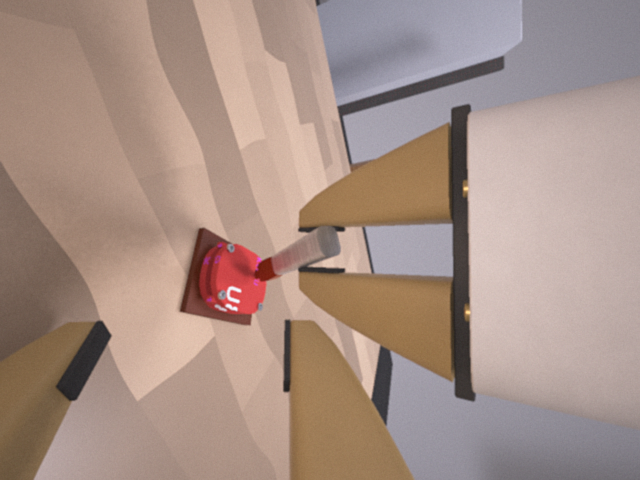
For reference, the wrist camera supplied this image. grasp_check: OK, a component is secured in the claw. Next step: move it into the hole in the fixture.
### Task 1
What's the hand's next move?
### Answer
Swing the component's tail end 10 degrees down in the image and 30 degrees farther from the camera, pivoting on its tip. Turn it 20 degrees clockwise, as seen from its tail end. Move the component 2 mm up in the image and 1 mm farther from the camera. Then guide it straight in.

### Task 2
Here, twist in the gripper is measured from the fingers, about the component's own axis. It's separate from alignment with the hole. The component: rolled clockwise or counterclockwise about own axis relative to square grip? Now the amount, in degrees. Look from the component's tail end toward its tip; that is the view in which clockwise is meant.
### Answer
Can't tell exactly from this view: somewhere between 4 degrees clockwise and 49 degrees counterclockwise. A closer look or another angle would help.

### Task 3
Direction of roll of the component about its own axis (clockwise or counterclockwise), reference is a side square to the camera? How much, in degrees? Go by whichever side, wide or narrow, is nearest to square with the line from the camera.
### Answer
Hard to tell from this view: somewhere between 31 degrees clockwise and 22 degrees counterclockwise. I'd look again from closer, or from another side.

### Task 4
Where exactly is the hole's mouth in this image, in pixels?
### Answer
[255, 273]

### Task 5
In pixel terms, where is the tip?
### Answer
[256, 275]

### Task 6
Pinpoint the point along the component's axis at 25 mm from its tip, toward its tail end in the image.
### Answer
[275, 266]

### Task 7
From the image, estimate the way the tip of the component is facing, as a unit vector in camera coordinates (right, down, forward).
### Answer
[-0.58, 0.29, 0.76]

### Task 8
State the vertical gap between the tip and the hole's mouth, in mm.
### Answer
1

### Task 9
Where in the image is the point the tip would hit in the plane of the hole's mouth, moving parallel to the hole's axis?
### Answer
[254, 275]

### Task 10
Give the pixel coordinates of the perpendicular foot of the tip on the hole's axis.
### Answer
[257, 273]
